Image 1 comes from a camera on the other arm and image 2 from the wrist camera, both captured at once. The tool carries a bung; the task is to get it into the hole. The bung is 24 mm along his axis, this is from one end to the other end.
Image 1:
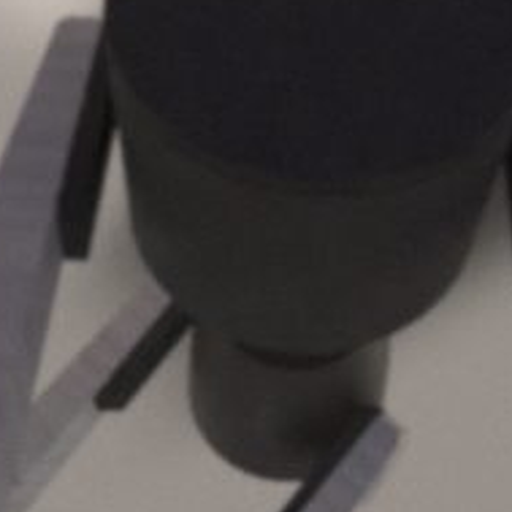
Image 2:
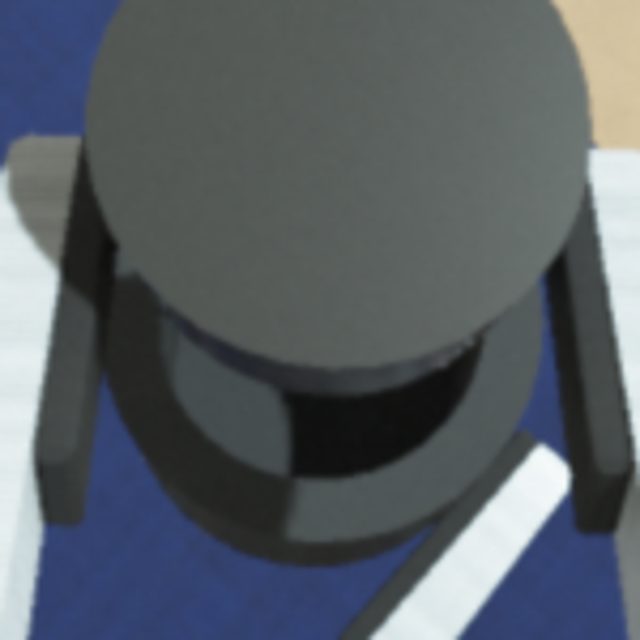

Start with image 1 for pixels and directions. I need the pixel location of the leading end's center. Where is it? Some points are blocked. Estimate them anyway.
[296, 294]
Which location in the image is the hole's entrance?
[304, 190]
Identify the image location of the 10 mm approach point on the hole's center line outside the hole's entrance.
[299, 243]
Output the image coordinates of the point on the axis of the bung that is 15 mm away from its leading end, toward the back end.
[290, 351]
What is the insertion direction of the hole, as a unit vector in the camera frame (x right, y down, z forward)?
[0.06, -0.63, -0.77]
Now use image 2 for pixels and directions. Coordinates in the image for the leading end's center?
[327, 238]
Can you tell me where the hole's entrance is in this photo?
[321, 313]
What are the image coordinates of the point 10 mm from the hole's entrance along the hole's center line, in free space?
[324, 283]
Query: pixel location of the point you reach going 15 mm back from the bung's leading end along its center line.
[334, 170]
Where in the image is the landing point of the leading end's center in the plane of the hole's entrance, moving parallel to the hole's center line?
[319, 310]
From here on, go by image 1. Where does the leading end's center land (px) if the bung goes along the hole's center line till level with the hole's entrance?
[306, 189]
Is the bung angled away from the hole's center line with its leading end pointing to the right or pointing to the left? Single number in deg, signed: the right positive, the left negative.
0.1
